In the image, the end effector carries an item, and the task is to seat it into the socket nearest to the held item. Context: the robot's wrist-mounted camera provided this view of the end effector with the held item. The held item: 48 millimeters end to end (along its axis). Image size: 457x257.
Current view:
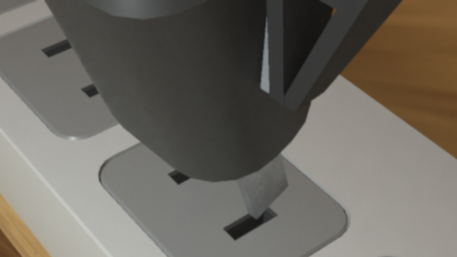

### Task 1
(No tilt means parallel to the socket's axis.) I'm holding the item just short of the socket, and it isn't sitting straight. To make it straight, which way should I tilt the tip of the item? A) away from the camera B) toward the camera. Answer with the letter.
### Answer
B
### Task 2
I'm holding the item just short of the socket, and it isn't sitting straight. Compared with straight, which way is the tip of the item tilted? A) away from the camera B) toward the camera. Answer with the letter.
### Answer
A
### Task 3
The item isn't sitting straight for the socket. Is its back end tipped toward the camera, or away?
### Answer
Toward
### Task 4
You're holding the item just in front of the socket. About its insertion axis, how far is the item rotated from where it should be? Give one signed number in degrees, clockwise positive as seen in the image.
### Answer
-6°
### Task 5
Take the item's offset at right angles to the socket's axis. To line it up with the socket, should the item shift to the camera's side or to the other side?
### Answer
the camera's side
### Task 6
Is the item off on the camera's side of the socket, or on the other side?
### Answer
the other side
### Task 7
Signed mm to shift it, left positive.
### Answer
1.7 mm
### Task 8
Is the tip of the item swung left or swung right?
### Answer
It's swung right.
